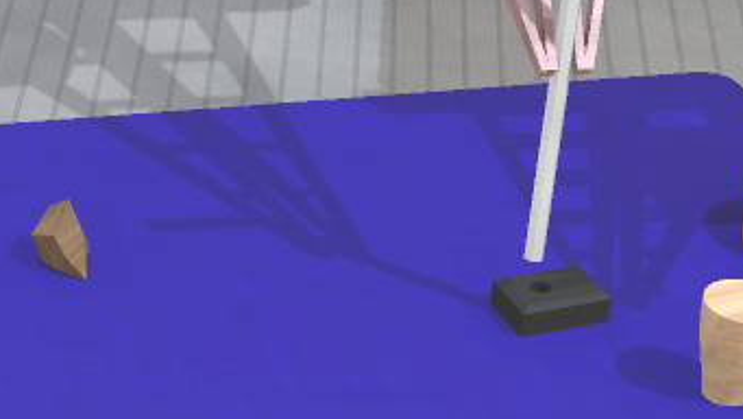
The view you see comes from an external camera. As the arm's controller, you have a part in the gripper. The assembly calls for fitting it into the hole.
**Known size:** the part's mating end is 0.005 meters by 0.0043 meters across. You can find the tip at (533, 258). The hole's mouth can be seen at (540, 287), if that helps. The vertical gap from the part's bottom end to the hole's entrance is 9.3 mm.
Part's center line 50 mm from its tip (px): (559, 78)
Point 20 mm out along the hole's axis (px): (552, 220)
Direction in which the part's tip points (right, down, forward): [-0.01, 0.85, 0.53]
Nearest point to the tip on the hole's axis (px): (545, 256)
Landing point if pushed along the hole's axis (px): (528, 289)
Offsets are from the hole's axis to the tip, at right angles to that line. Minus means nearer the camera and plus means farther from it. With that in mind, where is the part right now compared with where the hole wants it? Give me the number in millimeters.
-2 mm
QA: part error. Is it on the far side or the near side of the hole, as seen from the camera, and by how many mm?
Near side, 2 mm
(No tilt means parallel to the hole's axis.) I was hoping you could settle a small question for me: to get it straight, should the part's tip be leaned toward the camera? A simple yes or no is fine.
No
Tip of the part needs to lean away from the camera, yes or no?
Yes
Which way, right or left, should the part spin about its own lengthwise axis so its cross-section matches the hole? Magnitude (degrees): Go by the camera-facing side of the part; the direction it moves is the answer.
Unclear from this view: probably between 29 degrees left and 22 degrees right. I'd look again from closer, or from another side.
